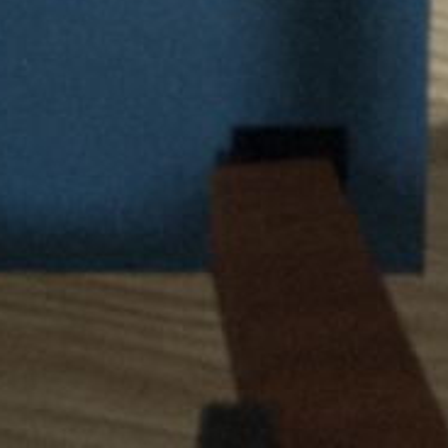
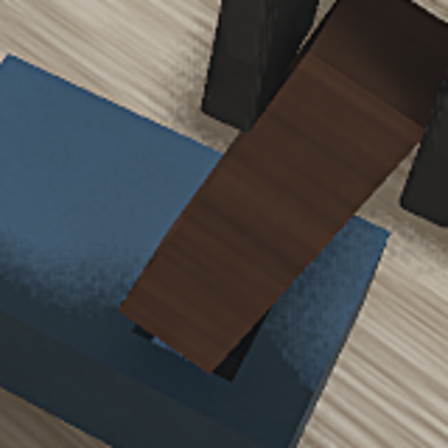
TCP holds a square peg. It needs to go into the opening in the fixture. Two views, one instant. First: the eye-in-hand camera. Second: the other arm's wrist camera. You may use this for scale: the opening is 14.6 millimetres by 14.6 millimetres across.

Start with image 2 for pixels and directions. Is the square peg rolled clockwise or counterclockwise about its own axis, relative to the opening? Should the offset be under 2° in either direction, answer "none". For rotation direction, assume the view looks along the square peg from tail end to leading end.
none

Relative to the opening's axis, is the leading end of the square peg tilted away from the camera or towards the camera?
Away

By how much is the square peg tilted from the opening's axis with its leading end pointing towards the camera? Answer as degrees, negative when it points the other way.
-3

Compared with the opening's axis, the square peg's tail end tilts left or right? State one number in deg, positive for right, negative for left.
13

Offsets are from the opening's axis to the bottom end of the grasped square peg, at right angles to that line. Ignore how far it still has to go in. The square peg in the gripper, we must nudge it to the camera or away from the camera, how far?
Away from the camera, 1.8 mm.

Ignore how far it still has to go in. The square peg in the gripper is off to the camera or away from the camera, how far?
To the camera, 1.8 mm.
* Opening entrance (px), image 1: (289, 179)
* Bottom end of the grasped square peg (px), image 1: (269, 216)
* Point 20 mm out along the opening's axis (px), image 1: (277, 270)
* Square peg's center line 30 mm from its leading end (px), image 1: (319, 373)
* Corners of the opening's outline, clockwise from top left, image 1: (229, 124), (347, 125), (347, 232), (231, 231)
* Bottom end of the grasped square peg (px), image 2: (187, 301)
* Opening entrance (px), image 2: (204, 314)
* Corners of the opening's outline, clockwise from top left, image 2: (178, 250), (275, 298), (231, 382), (131, 331)
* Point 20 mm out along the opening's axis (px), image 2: (226, 228)
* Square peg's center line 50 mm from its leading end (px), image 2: (345, 106)
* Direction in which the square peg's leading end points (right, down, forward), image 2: [-0.29, 0.60, 0.75]
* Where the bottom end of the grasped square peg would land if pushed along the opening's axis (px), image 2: (183, 320)
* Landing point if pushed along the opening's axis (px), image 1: (272, 196)
